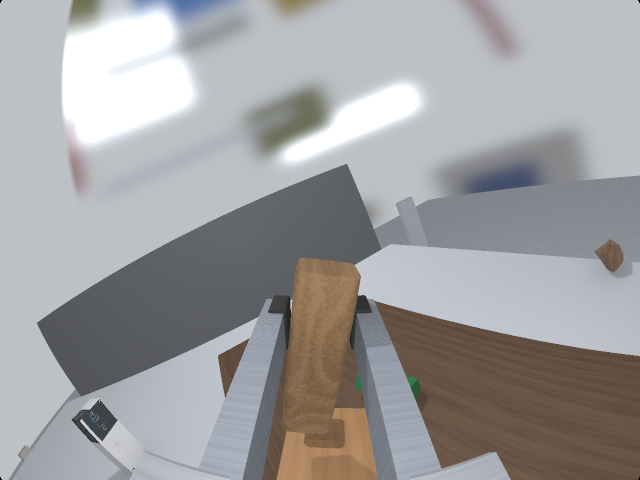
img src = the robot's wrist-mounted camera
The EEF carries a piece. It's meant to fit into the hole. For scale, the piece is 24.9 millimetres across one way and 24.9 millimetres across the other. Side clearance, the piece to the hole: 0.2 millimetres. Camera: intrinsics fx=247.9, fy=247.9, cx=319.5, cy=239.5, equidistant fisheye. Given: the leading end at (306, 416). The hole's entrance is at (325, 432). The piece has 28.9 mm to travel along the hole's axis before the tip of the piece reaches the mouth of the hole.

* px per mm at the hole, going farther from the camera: 1.2
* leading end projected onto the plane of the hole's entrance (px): (306, 441)
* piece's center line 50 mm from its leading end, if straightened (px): (306, 350)
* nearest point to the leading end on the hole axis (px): (327, 406)
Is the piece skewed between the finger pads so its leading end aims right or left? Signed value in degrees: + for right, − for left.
-7
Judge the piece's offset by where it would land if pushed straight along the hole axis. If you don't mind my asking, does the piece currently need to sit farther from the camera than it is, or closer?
farther
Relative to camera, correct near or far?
Far
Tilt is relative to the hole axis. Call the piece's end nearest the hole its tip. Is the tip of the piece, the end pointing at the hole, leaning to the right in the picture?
No
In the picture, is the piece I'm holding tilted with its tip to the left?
Yes
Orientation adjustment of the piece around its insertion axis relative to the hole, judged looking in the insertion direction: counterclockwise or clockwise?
clockwise
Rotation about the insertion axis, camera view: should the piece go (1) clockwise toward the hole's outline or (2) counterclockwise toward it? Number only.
1
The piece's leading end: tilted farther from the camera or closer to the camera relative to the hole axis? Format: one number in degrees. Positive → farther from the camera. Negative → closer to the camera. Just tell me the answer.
-4
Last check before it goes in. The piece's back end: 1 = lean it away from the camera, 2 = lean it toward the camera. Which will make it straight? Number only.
2
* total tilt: 7°
